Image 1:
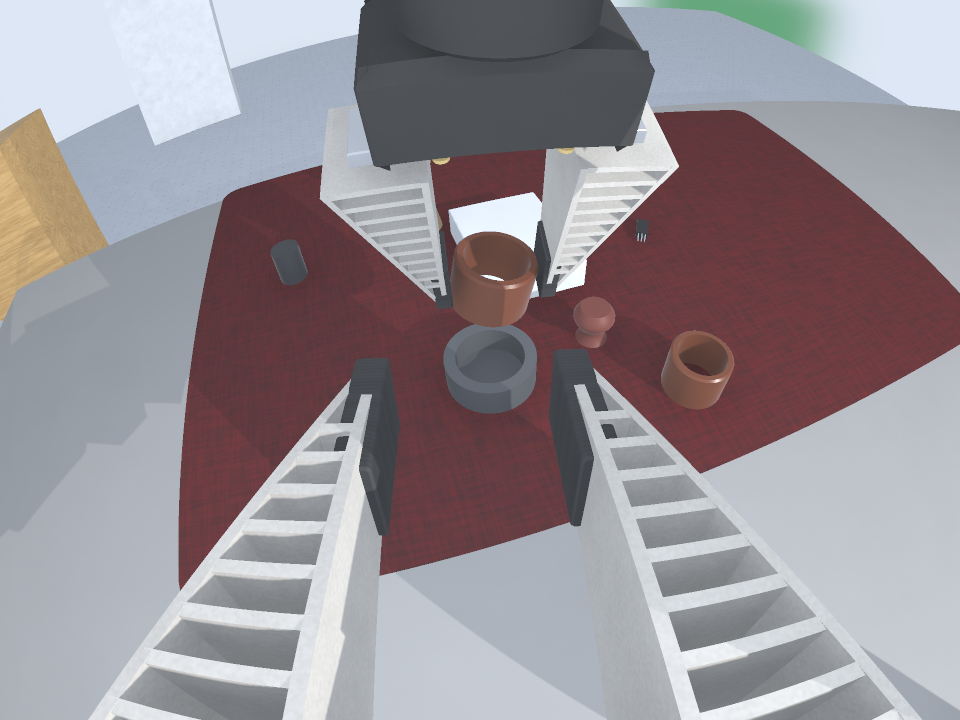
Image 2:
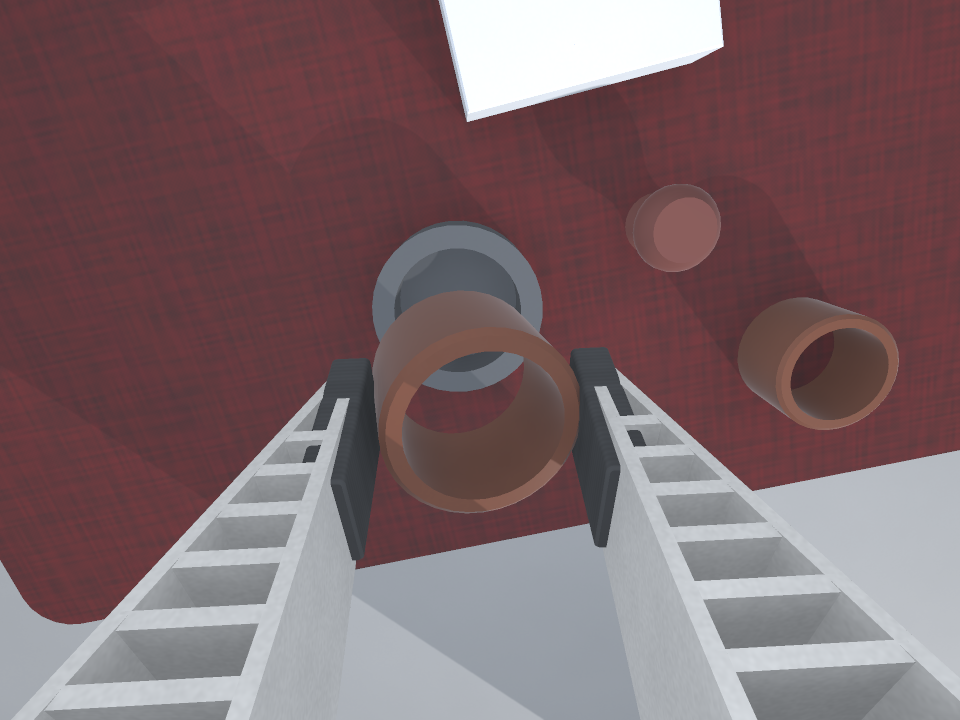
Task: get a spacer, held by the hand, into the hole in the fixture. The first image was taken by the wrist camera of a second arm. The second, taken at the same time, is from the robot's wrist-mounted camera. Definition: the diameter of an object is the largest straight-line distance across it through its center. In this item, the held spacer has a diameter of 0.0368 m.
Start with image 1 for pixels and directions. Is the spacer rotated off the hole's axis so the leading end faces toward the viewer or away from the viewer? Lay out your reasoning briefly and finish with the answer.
Leading end at (488, 296)
20 mm back along its center line: (495, 265)
If it were straight, that would be at (486, 263)
The difference has a component of 1.7 px toward the viewer
At about 1.45 px/mm, that's 1.7 / 1.45 = 1.2 mm
Its rear end leans asin(1.2 / 20) = 3° that way, so its leading end points away from the viewer
Final answer: Away
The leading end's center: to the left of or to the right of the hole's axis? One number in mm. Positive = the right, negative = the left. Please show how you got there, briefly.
Leading end at (488, 296), hole at (490, 355)
Gap along the axis ≈ 44.9 mm
Pushed straight in, it lands at (491, 359)
Its miss has a component of 1.4 px to the right
Scale that way ≈ 1.9 px/mm
Offset = 1.4 / 1.9 = 0.7 mm
Final answer: 0.7
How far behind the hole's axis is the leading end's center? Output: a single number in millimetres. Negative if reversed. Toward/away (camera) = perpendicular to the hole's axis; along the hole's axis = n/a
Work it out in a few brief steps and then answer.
Image 1: leading end at (488, 296), hole at (490, 355)
Image 2: leading end at (459, 373), hole at (457, 312)
Let g be the gap along the axis, d the offset away from image 1's camera, and s the offset to the right in image 1
s ≈ 0.8 mm
In image 1 it looks 26.9 mm out along the axis: 0.65 g + 0.76 d = 26.9
In image 2 it looks 13.1 mm out along the axis: 0.23 g - 0.97 d = 13.1
Solving: g = 44.8 mm, d = -2.9 mm
Final answer: -2.9
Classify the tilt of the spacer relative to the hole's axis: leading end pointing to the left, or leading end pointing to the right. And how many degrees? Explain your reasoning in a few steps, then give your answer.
Leading end at (488, 296)
20 mm back along its center line: (495, 265)
If it were straight, that would be at (486, 263)
The difference has a component of 9.0 px to the right
At about 2.32 px/mm, that's 9.0 / 2.32 = 3.9 mm
Its rear end leans asin(3.9 / 20) = 11° that way, so its leading end points to the left
Final answer: Left, 11°
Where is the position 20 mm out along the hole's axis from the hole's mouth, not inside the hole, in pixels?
(488, 329)
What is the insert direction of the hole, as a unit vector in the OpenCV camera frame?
[0.05, 0.64, 0.77]
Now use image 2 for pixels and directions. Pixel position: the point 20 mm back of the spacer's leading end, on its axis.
(479, 416)
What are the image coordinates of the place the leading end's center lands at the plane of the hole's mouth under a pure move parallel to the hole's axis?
(460, 322)
